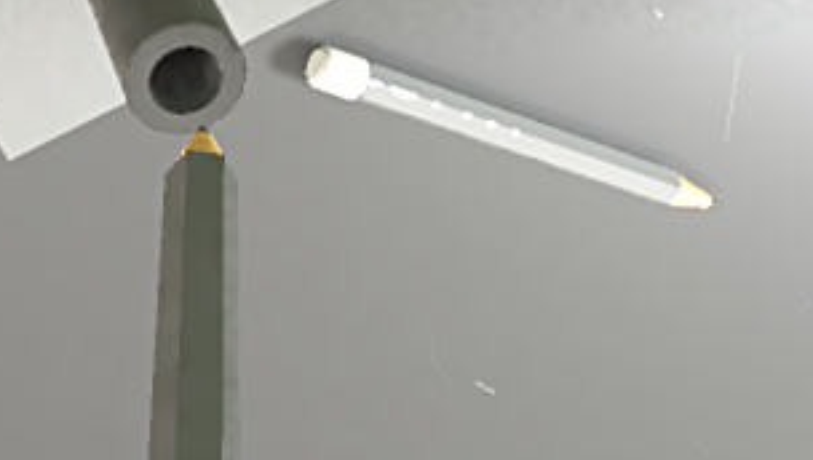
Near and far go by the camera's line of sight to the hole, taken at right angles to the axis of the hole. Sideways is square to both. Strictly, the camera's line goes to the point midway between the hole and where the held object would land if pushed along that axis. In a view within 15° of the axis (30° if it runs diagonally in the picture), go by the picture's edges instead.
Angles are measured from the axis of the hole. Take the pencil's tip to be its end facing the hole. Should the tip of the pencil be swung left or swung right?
It should be swung left.
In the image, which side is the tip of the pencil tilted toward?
Right
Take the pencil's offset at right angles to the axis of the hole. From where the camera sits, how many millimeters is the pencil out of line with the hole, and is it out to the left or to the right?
0.6 mm, to the left
